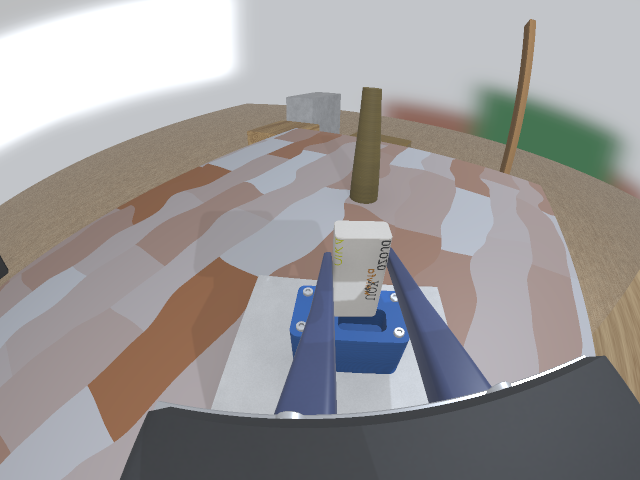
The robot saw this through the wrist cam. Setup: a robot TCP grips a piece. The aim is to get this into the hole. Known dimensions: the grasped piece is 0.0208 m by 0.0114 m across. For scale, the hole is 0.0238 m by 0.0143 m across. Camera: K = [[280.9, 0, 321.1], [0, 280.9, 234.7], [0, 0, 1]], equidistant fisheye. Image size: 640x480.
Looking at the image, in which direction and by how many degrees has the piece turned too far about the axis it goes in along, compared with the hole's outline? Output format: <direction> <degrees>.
counterclockwise 5

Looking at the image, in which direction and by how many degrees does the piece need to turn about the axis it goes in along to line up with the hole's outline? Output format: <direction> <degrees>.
clockwise 5

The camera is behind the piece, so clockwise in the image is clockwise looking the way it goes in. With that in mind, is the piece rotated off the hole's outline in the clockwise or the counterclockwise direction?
It's rotated off in the counterclockwise direction.

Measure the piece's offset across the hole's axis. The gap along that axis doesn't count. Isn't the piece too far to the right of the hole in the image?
No

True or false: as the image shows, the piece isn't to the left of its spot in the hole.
False

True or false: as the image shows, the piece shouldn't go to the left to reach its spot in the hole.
True
